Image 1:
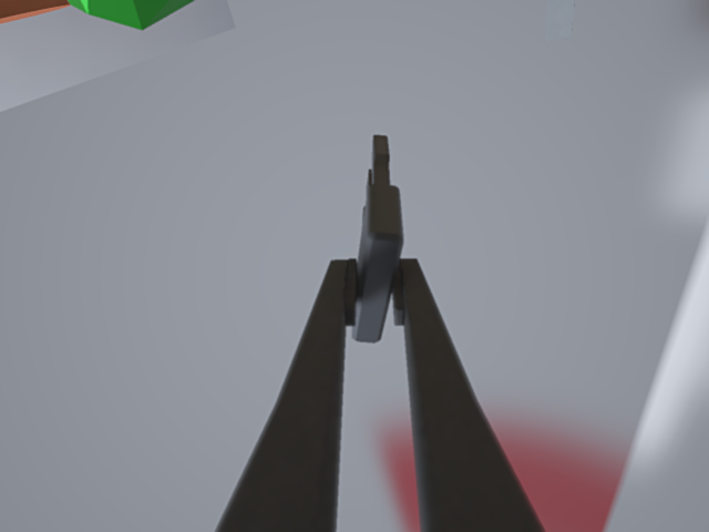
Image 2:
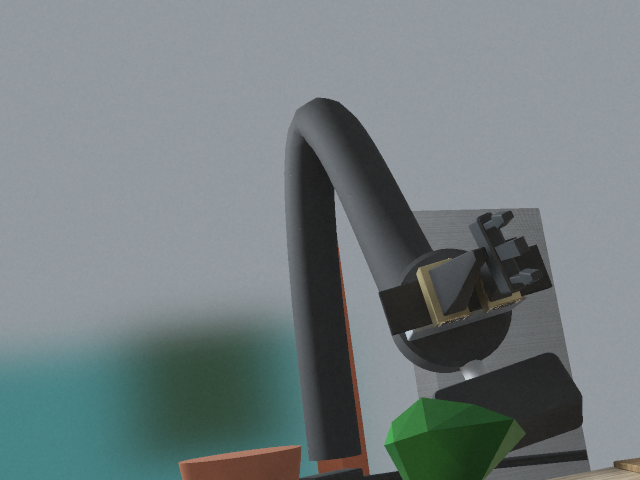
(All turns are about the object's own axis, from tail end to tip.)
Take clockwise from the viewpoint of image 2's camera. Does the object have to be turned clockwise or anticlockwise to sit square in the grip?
clockwise

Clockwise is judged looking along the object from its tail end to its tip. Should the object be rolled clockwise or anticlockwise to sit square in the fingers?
anticlockwise

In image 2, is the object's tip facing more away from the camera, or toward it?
toward

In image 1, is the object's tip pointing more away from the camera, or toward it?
away

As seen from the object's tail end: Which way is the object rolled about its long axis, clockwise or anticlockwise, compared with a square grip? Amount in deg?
8° clockwise
